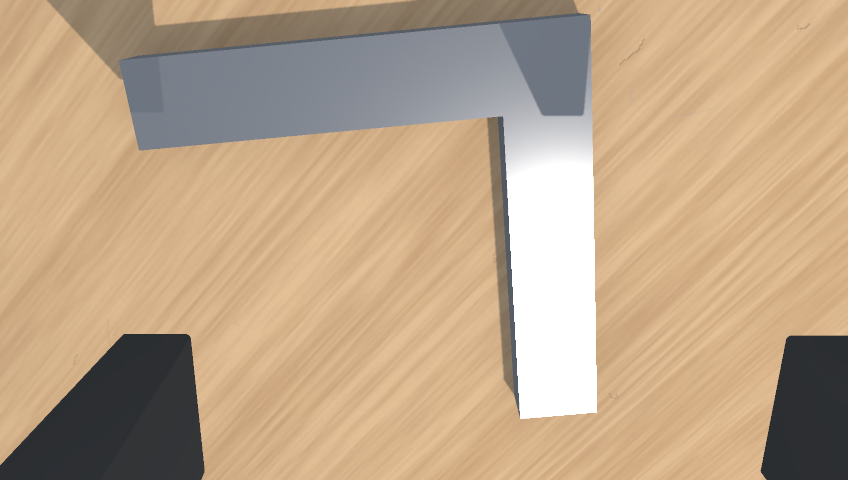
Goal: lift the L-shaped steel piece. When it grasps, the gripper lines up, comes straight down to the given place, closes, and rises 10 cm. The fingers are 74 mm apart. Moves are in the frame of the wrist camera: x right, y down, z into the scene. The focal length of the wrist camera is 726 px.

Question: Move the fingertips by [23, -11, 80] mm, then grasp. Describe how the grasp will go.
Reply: It's held firmly, and lifts cleanly.
